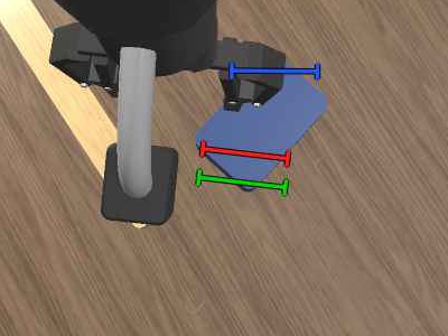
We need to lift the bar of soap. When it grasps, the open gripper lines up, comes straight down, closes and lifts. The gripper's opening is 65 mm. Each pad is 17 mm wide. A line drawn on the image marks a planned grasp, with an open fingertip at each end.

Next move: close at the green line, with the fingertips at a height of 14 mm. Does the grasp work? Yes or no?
No
